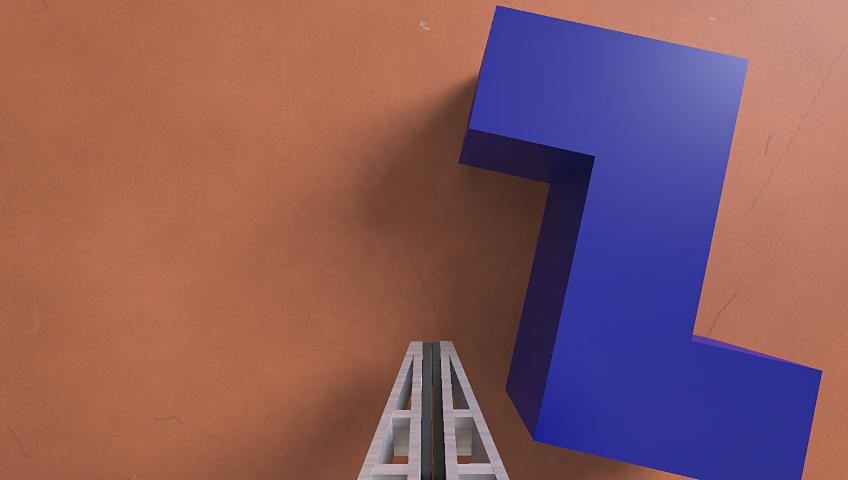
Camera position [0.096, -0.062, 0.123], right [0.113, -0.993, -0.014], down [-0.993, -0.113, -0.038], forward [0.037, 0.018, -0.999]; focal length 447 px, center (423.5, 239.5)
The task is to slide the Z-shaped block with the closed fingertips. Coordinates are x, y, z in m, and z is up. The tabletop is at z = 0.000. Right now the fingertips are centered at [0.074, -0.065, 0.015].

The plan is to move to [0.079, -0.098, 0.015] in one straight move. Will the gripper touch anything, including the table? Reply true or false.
true

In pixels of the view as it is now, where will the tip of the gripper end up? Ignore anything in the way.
[571, 344]

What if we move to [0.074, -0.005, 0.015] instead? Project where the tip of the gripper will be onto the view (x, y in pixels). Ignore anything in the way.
[186, 322]

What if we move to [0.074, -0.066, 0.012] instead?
[437, 350]
